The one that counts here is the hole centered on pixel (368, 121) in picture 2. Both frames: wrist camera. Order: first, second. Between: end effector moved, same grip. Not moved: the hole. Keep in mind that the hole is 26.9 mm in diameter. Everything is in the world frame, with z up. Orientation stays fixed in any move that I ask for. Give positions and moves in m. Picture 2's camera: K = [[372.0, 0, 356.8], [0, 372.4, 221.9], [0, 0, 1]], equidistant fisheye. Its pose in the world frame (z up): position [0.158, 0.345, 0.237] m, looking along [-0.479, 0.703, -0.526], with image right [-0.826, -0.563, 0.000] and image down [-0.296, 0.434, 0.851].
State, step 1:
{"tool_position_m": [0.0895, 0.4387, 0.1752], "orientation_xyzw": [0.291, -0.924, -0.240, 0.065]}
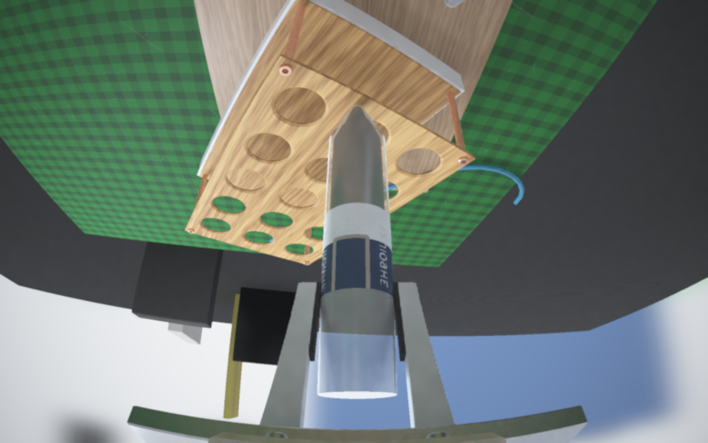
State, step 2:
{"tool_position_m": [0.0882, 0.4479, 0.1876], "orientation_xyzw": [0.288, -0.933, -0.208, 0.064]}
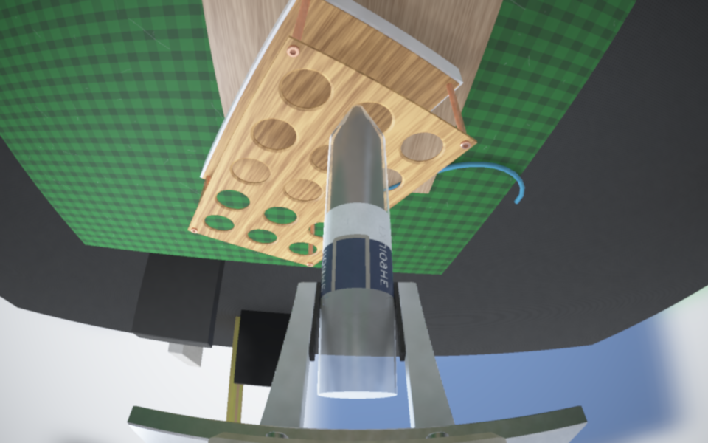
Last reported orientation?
[0.288, -0.933, -0.208, 0.064]
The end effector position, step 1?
[0.0895, 0.4387, 0.1752]
